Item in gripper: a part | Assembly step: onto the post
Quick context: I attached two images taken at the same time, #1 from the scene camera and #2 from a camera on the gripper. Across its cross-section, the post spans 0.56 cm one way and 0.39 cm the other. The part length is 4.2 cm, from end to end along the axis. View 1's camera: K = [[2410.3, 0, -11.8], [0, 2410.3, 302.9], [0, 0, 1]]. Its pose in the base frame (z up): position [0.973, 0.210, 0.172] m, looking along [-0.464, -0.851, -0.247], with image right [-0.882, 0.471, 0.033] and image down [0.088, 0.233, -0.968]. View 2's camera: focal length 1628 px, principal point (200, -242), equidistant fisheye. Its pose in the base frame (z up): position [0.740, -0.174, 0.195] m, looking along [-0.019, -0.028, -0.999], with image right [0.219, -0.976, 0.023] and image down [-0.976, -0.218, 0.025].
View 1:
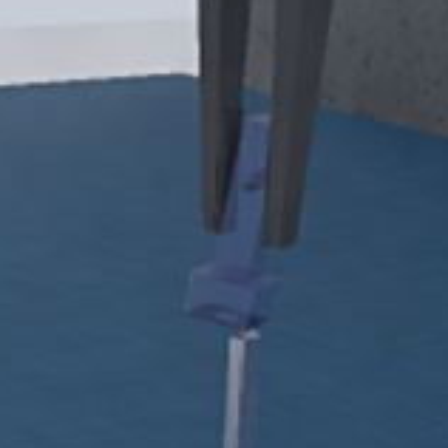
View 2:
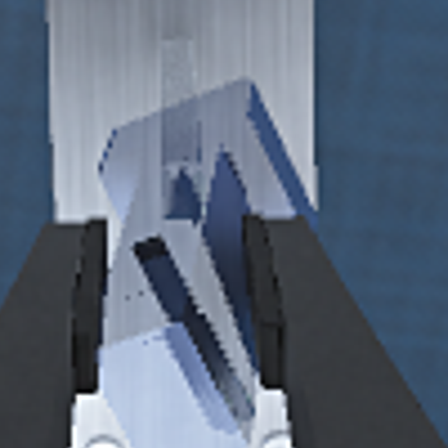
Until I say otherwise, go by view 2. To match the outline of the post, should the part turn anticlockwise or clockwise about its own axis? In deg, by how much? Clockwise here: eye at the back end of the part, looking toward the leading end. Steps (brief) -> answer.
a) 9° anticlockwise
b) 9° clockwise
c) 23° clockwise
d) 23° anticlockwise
Across its leading end, its midline runs from (144, 203) to (286, 149)
Matched to the post, that would run from (137, 175) to (292, 177)
So it's rolled about 23° anticlockwise
=> c

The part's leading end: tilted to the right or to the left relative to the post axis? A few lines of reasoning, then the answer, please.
Leading end at (214, 177)
30 mm back along its center line: (182, 326)
If it were straight, that would be at (227, 286)
The difference has a component of 47.9 px to the left
At about 13.26 px/mm, that's 47.9 / 13.26 = 3.6 mm
Its back end leans asin(3.6 / 30) = 7° that way, so its leading end points to the right
=> Right

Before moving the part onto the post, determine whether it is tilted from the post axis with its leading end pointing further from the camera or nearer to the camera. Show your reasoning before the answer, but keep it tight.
If it were straight, the part would be seen about 16° from end-on
It's seen about 23° from end-on
Its back end leans 23 - 16 = 7° further from the camera, so its leading end points nearer to the camera
=> Nearer

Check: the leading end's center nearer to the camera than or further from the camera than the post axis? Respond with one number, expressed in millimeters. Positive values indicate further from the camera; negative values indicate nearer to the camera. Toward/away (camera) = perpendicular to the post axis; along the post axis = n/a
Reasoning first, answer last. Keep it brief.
View 2: leading end at (214, 177), post at (182, 194)
View 1: leading end at (227, 316), post at (245, 331)
Let g be the gap along the axis, d the offset away from view 2's camera, and s the offset to the right in view 2
s ≈ 3.1 mm
In view 2 it looks -1.5 mm out along the axis: 0.29 g + 0.96 d - 0.03 s = -1.5
In view 1 it looks 2.9 mm out along the axis: 0.97 g + 0.2 d + 0.16 s = 2.9
Solving: g = 3.0 mm, d = -2.4 mm
=> -2.4

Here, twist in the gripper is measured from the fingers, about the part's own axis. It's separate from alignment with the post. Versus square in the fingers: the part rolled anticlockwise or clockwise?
Anticlockwise
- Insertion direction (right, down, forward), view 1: [-0.03, 0.97, 0.25]
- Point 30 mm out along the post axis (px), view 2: (187, 304)
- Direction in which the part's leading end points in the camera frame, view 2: [0.09, -0.14, 0.99]
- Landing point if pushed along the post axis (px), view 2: (213, 168)
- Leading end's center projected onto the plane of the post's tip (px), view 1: (226, 330)
